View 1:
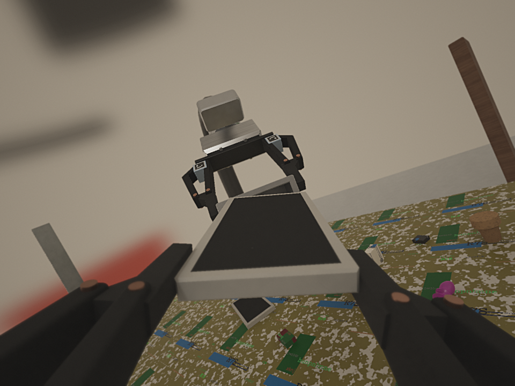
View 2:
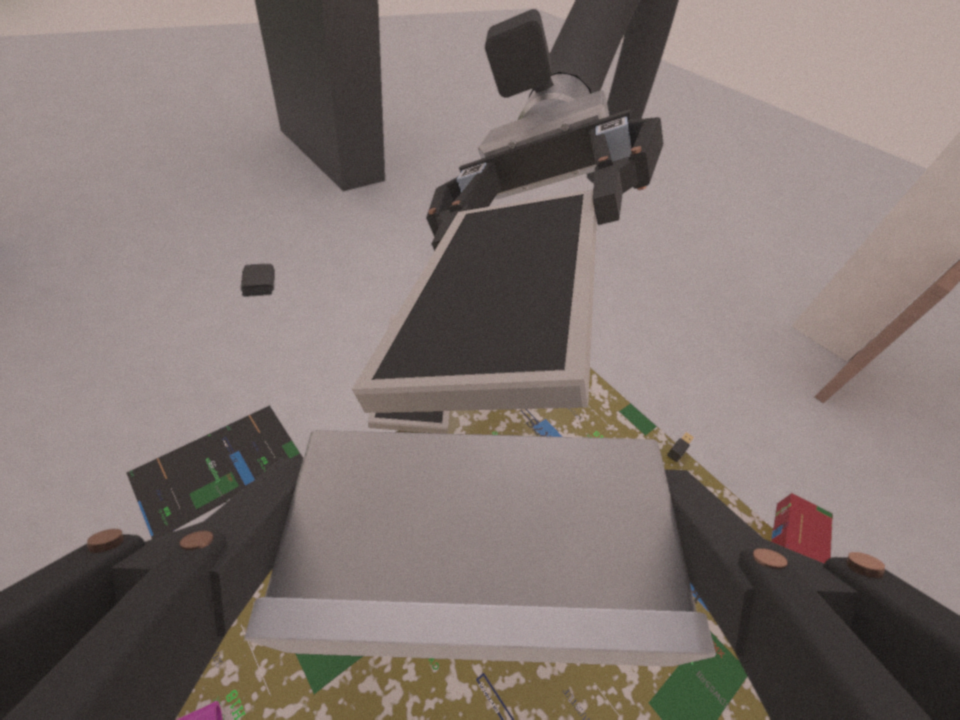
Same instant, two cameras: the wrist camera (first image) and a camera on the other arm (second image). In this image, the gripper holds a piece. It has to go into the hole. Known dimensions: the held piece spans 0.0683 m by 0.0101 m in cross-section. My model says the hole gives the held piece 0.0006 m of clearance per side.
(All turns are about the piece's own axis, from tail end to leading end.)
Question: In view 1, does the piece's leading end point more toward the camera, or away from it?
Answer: Away
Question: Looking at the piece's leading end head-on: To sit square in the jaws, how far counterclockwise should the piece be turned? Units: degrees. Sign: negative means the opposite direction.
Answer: +6
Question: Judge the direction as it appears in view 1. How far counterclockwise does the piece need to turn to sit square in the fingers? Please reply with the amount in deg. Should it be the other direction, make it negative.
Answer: -6
